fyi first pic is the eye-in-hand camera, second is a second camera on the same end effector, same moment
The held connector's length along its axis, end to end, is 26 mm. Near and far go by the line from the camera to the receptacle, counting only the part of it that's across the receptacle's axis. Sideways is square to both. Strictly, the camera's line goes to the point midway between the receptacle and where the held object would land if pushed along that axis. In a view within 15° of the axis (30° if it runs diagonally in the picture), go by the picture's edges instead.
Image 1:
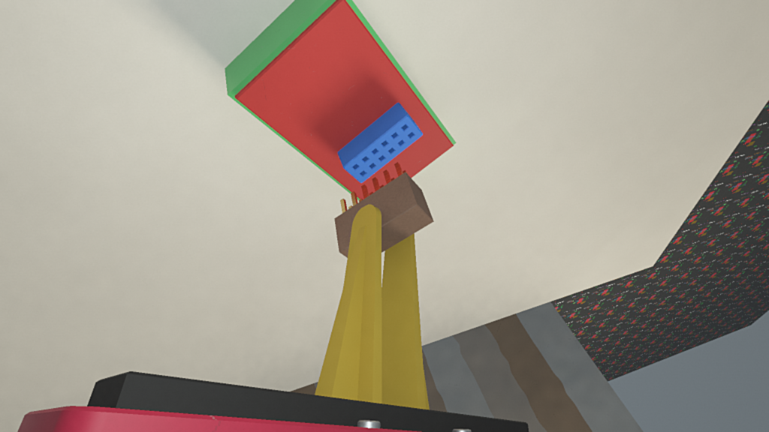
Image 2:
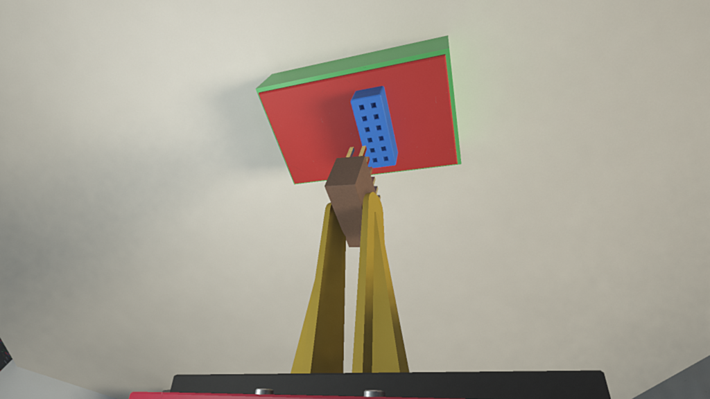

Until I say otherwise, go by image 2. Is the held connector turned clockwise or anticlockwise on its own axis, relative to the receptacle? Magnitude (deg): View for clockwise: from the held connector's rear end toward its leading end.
1 deg clockwise
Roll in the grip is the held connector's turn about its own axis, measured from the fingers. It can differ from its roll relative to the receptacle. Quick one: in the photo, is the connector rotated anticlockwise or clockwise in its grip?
It's rotated clockwise in its grip.
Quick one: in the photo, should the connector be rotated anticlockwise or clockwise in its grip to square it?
It should be rotated anticlockwise in its grip.
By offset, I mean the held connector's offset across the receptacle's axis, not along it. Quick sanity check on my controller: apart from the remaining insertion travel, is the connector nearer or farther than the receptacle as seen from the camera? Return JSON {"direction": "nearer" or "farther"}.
{"direction": "farther"}
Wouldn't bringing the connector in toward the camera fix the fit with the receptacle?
Yes
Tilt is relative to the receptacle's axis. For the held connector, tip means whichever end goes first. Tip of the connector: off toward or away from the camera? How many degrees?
Toward, 7°
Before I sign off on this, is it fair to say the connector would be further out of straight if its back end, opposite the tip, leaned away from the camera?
Yes
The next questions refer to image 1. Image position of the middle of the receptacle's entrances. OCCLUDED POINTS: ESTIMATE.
[383, 151]
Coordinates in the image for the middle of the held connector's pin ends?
[373, 186]
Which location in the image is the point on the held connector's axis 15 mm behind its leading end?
[380, 213]
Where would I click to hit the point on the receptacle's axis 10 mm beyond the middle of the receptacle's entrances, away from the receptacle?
[391, 165]
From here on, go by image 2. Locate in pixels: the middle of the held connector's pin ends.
[366, 173]
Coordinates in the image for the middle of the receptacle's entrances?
[374, 134]
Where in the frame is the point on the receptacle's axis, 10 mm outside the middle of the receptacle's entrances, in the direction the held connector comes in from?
[370, 145]
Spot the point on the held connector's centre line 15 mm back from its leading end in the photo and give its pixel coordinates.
[358, 197]
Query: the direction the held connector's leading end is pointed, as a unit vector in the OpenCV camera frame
[0.22, -0.67, 0.71]
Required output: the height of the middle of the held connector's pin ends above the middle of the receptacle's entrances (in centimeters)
1.64
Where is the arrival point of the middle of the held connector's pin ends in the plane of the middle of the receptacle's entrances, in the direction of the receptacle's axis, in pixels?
[371, 154]
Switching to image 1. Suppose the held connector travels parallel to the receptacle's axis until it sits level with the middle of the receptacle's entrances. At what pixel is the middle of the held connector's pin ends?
[361, 161]
